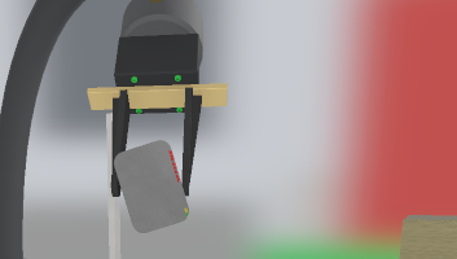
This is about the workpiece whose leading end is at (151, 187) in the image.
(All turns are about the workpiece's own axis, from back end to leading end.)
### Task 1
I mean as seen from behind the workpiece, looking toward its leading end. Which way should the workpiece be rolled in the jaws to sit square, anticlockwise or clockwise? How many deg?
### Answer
17° anticlockwise
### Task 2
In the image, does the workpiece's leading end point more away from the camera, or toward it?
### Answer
Toward
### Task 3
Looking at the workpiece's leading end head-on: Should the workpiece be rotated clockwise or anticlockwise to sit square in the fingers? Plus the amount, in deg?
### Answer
17° clockwise
